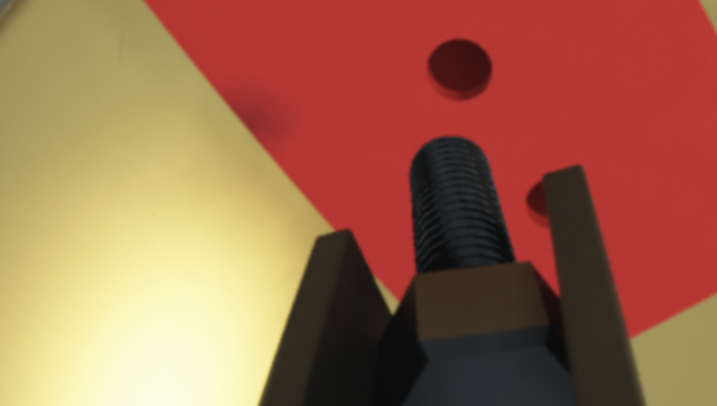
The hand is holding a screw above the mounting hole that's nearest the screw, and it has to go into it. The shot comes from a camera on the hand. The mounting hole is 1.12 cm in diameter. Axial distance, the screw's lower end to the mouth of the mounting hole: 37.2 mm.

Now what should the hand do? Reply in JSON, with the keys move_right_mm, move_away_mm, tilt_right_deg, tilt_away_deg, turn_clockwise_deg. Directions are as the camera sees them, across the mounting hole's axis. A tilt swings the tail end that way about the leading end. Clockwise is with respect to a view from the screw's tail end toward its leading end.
{"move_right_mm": 0.2, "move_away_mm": 0.4, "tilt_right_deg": -7, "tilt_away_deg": 1, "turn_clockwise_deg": 0}

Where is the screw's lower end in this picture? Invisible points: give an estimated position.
[449, 170]

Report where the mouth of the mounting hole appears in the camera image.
[459, 70]

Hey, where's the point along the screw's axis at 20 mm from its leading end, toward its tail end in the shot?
[465, 265]

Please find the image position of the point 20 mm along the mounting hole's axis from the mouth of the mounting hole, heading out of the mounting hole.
[455, 117]

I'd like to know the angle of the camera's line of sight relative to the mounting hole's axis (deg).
20

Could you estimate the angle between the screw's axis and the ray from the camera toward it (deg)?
28

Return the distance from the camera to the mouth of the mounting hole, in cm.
12.0 cm

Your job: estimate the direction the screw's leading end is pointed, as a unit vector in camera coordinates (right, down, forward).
[-0.12, -0.45, 0.89]

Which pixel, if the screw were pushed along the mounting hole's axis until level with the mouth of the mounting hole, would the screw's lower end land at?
[458, 68]

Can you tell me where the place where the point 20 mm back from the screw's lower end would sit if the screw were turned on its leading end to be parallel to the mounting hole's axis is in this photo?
[441, 266]
